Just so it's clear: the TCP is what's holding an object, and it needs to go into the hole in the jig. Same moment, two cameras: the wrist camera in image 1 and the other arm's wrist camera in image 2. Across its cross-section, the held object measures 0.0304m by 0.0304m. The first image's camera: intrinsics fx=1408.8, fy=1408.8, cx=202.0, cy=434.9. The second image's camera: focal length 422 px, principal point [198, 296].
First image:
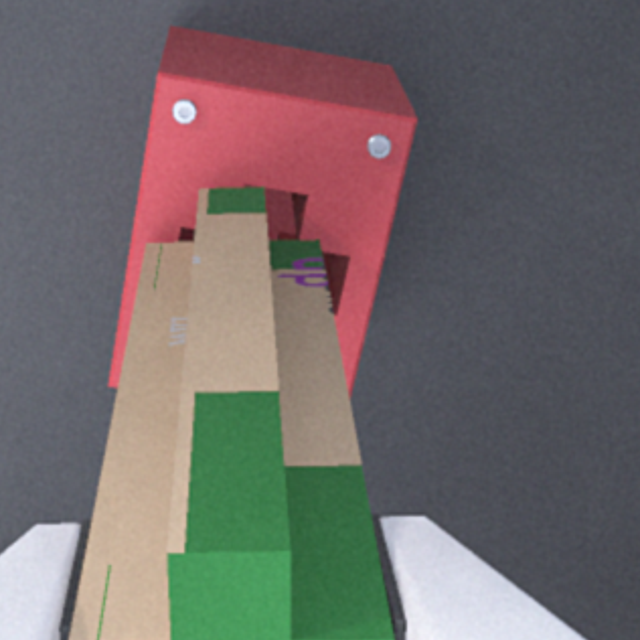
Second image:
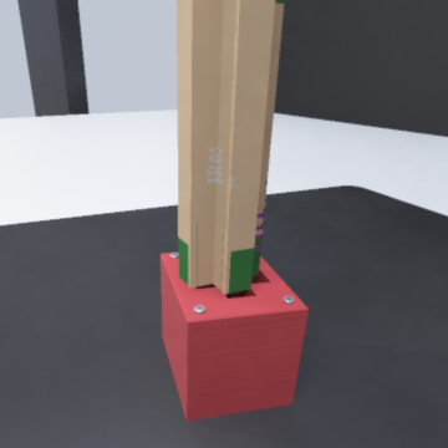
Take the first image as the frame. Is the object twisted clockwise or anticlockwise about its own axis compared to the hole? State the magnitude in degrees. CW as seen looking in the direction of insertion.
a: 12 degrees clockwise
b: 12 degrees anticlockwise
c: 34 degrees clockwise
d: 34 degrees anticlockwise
b
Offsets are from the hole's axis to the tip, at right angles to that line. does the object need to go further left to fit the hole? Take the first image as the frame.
no
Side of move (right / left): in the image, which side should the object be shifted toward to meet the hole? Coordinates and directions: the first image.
Right
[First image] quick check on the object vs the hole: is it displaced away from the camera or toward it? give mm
toward the camera, 0.8 mm
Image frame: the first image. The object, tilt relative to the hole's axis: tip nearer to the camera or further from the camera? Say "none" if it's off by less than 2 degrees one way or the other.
none
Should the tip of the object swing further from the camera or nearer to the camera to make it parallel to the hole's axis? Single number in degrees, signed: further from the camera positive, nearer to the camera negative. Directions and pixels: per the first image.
-1
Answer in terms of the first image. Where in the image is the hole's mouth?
[259, 271]
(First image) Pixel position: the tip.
[233, 271]
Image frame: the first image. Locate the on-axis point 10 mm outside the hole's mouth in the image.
[260, 290]
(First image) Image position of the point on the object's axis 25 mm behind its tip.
[233, 320]
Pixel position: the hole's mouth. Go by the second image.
[230, 279]
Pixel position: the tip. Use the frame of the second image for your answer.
[219, 275]
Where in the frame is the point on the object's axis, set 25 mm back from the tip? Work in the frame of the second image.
[221, 214]
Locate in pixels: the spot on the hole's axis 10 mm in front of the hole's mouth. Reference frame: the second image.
[231, 256]
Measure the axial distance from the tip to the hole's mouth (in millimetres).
2.2 mm
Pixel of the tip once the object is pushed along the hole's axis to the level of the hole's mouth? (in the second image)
[218, 280]
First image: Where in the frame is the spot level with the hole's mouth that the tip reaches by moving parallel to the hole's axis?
[233, 267]
